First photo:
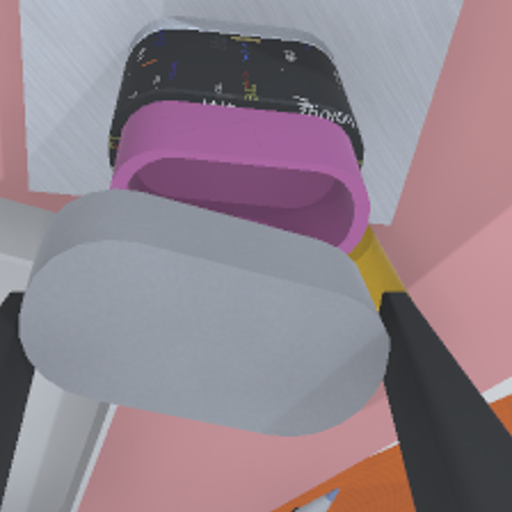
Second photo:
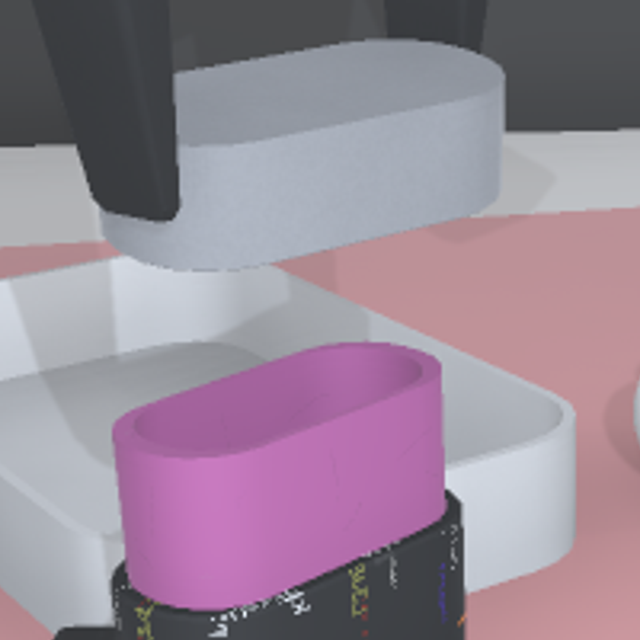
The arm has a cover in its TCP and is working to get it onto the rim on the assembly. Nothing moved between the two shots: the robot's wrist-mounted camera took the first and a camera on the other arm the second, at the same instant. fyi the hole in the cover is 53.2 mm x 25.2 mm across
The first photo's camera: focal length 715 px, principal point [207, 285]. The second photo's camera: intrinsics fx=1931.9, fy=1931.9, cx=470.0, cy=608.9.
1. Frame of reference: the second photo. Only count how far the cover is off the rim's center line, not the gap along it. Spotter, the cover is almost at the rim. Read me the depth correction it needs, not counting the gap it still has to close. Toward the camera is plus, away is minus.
+4.9 mm
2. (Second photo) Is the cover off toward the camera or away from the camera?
away from the camera
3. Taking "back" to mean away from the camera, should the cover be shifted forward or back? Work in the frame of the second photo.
forward
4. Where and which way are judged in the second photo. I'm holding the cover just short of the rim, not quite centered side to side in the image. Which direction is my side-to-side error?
Rightward.
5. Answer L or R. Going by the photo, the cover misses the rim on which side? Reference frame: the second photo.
R
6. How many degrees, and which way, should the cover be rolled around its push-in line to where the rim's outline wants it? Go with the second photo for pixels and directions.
12° counterclockwise.
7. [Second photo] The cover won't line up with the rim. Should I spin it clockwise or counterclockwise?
Spin it 12° counterclockwise.
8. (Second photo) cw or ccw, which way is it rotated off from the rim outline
cw
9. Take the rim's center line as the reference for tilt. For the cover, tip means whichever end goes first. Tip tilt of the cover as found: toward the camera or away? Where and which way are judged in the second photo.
As found, the tip is tilted 6° away from the camera.
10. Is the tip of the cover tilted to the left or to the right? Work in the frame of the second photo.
The tip is tilted to the left.
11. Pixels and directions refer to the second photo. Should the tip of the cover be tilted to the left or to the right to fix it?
The tip should be tilted to the right.
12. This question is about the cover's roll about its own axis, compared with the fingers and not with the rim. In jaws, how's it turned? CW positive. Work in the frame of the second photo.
+18°
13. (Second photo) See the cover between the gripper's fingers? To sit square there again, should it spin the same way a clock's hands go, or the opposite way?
It should spin the opposite way to a clock's hands, by 18°.
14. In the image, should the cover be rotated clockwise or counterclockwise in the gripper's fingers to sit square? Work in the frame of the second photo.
counterclockwise
